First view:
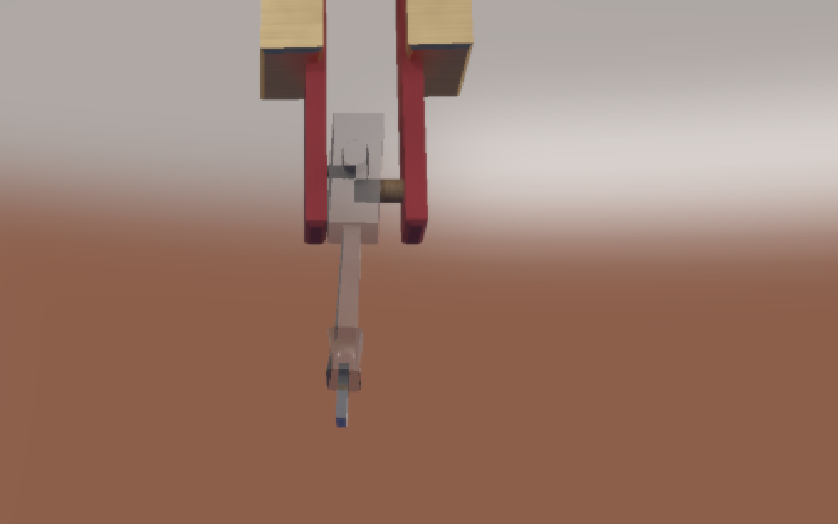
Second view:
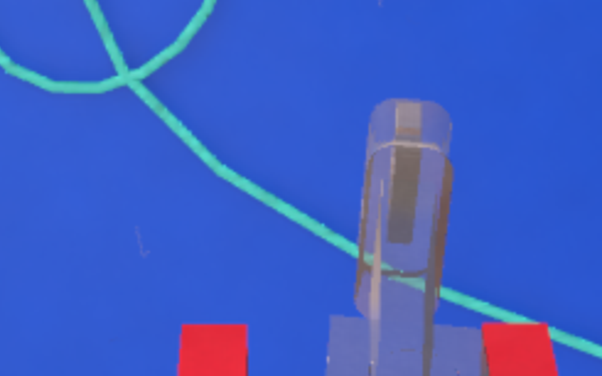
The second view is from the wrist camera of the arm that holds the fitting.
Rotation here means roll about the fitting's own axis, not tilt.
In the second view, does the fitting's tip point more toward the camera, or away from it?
Away
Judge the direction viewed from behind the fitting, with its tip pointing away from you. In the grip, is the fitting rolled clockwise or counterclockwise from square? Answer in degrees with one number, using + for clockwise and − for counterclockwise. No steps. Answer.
4
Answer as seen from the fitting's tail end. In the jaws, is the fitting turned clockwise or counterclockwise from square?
Clockwise
